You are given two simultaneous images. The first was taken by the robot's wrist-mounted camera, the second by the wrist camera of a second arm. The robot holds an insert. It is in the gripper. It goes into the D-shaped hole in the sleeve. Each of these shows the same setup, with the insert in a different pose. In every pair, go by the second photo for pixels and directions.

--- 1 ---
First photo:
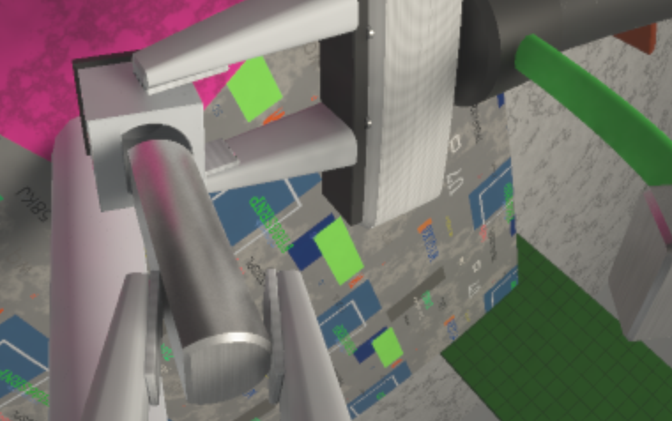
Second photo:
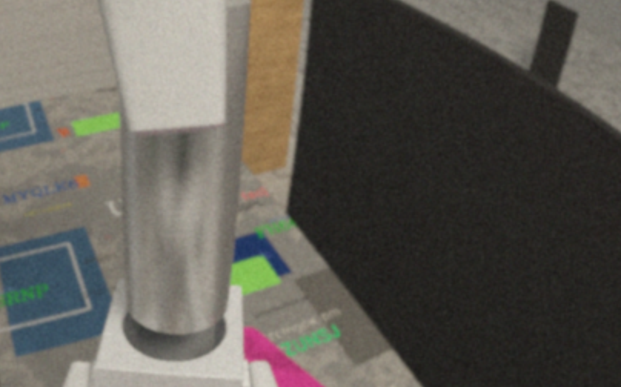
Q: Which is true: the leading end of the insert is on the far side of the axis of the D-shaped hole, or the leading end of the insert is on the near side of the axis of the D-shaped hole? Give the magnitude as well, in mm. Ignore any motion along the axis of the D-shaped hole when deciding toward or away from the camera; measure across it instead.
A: 0.0 mm
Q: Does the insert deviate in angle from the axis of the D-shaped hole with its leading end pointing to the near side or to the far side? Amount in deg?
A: 0 degrees
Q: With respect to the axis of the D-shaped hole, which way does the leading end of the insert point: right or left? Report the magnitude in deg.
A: 0 degrees
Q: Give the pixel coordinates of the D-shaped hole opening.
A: (174, 323)
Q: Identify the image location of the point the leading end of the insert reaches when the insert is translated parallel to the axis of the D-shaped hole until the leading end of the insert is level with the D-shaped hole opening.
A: (176, 323)

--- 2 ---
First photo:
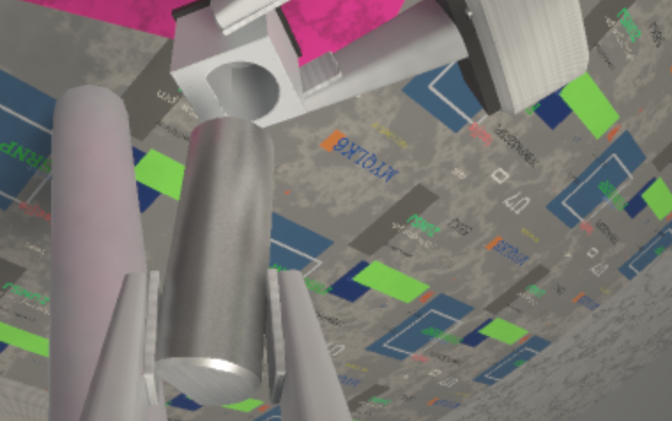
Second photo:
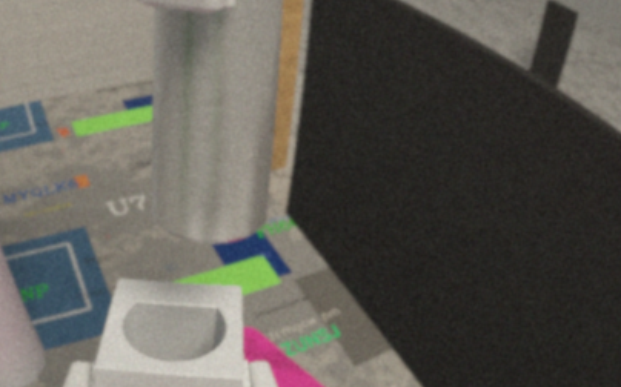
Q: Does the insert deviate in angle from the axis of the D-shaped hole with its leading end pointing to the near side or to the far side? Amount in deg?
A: 5 degrees to the near side
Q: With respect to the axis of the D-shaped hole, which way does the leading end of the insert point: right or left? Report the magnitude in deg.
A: 0 degrees
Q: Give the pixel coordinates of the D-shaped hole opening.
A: (174, 323)
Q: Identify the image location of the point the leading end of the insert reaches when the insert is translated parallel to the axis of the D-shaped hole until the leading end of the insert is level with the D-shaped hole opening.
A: (201, 324)

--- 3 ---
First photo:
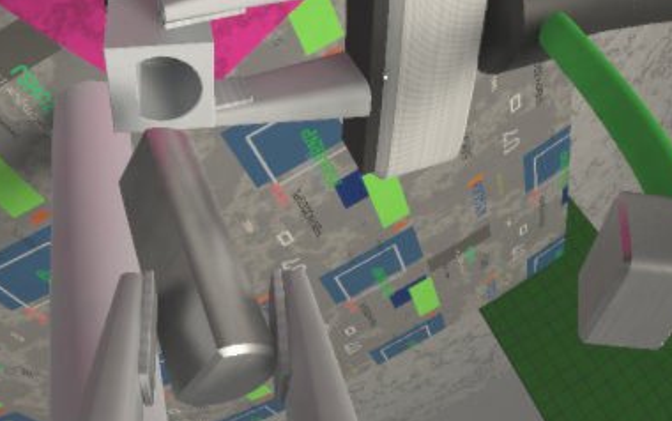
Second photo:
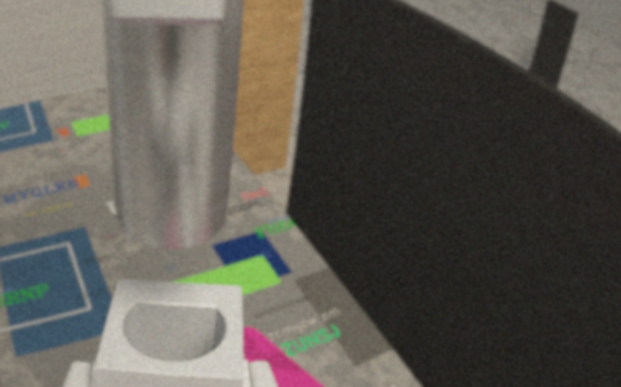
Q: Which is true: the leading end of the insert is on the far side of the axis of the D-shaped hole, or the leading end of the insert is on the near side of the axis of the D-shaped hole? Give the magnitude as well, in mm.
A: 3.3 mm to the far side
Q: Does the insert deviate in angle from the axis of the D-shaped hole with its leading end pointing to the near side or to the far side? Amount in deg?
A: 11 degrees to the far side
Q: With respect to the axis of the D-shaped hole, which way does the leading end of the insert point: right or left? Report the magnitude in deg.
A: 0 degrees
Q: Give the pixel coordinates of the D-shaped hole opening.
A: (174, 323)
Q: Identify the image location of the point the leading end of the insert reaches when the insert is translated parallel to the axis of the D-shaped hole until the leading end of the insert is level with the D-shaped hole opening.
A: (169, 314)

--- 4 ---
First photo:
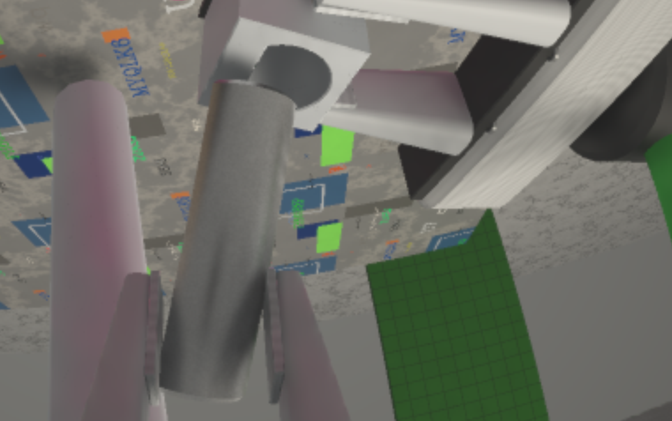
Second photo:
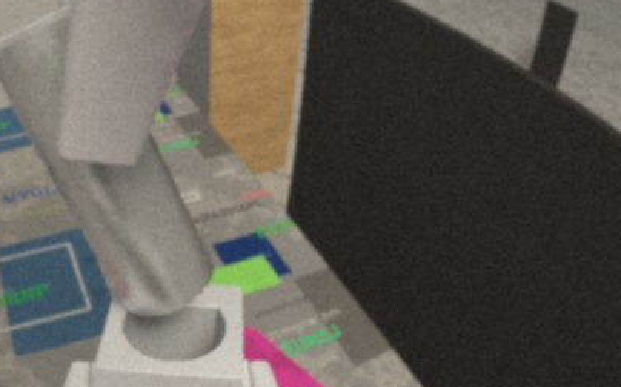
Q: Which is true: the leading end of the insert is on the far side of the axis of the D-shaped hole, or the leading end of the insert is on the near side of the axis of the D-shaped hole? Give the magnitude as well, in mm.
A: 7.8 mm to the far side
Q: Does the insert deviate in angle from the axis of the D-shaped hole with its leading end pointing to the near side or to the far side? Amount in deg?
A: 2 degrees to the near side
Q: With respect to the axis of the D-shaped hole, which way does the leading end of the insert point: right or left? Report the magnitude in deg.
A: 24 degrees right
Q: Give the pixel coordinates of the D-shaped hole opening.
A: (174, 323)
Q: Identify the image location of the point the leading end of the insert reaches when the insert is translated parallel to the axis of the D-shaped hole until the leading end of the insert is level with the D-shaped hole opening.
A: (169, 302)
